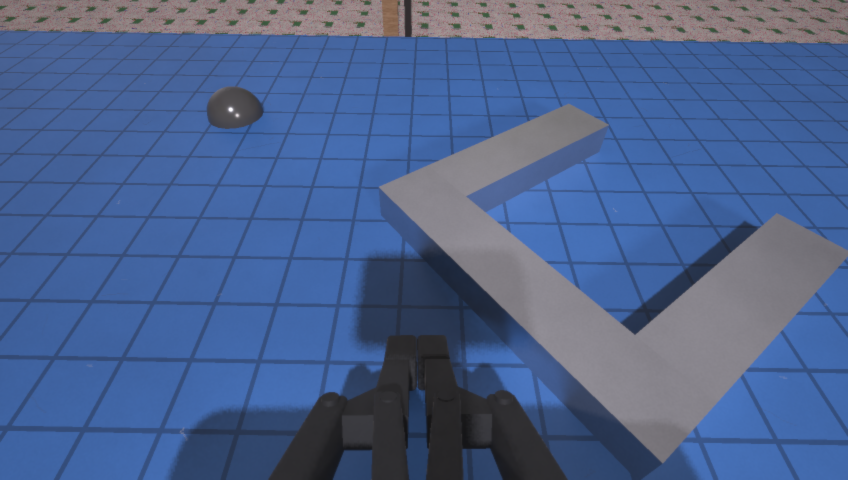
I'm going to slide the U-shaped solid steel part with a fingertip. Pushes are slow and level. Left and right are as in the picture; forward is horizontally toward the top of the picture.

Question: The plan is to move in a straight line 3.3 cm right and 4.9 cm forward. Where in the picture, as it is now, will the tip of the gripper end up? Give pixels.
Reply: [491, 251]

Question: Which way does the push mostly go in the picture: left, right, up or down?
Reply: up

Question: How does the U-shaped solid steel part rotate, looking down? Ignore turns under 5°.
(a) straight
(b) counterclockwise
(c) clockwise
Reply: c

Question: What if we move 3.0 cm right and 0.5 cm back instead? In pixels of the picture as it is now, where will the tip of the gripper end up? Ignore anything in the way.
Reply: [500, 365]
